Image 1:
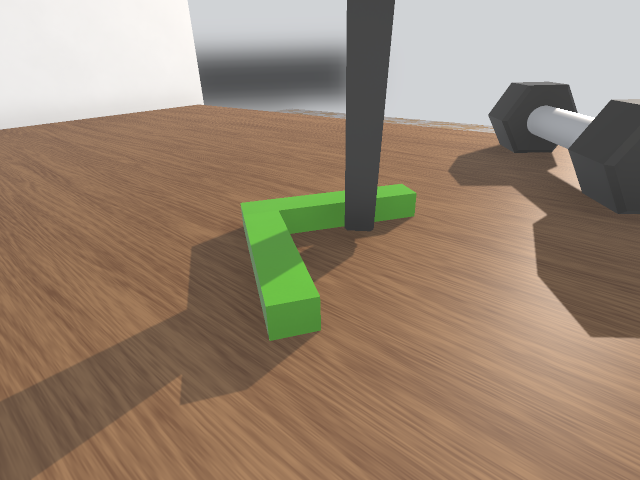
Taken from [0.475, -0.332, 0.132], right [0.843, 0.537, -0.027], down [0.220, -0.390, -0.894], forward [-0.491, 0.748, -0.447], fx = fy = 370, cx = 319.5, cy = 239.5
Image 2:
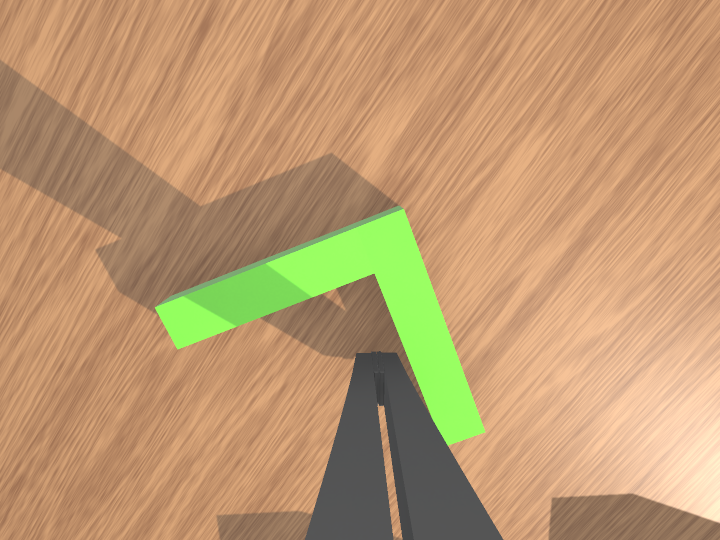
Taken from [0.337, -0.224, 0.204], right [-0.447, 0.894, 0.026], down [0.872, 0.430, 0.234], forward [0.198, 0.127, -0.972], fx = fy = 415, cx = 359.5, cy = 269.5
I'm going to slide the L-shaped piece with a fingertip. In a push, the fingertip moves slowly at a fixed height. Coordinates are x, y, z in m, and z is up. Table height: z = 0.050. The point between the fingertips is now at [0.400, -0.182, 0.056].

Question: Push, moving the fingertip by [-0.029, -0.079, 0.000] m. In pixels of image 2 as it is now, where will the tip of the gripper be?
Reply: [213, 210]

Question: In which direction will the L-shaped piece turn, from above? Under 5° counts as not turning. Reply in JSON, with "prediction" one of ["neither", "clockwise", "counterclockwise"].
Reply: {"prediction": "clockwise"}
